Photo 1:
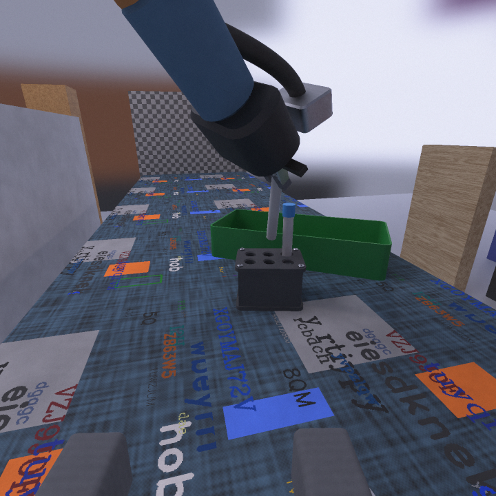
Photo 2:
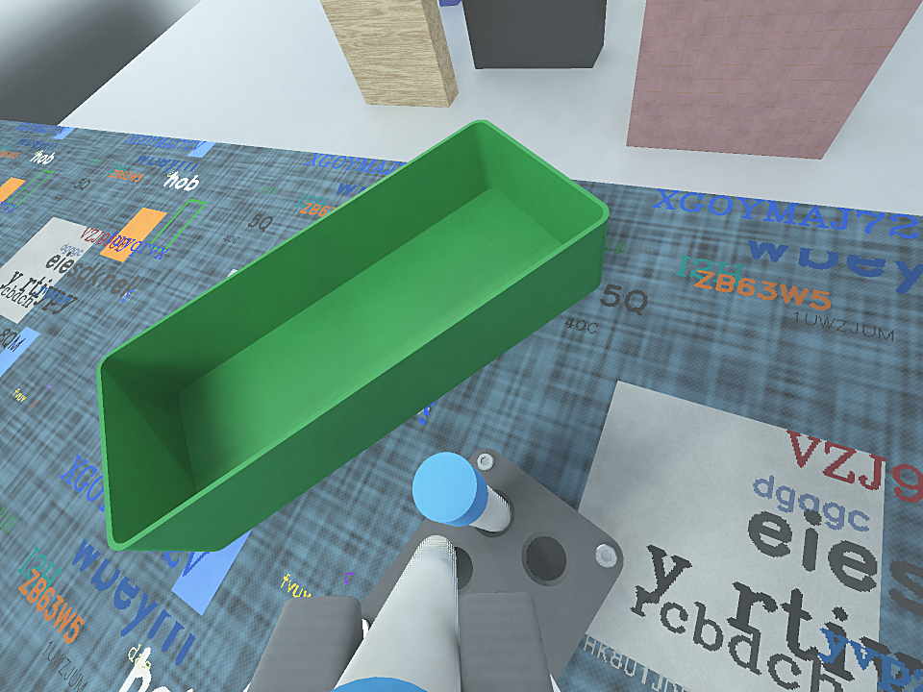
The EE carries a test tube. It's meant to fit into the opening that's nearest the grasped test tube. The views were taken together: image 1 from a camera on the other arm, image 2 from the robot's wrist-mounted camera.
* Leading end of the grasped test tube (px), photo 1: (271, 237)
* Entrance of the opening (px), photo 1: (268, 253)
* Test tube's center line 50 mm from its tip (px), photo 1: (275, 199)
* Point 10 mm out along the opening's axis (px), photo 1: (268, 245)
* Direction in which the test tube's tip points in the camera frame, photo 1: [-0.03, 0.78, 0.62]
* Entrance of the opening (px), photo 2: (453, 568)
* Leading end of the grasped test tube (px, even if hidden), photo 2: (435, 557)
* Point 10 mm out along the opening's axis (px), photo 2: (444, 569)
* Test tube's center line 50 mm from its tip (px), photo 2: (423, 607)
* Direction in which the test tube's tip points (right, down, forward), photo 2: [-0.02, 0.34, 0.94]
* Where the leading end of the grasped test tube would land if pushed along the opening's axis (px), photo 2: (453, 556)
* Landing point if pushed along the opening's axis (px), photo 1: (270, 253)
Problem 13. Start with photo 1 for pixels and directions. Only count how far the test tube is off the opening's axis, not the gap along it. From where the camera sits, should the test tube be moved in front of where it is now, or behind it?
in front
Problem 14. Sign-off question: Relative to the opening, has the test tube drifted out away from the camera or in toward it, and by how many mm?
Out away from the camera, 2.2 mm
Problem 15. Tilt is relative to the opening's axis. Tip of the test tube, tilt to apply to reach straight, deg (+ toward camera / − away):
16°
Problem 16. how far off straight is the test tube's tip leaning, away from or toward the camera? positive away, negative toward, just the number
+16°
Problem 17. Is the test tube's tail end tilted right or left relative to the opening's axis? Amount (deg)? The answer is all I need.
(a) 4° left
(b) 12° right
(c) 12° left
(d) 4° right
d
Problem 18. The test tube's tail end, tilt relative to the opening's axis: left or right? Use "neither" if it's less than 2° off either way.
Right
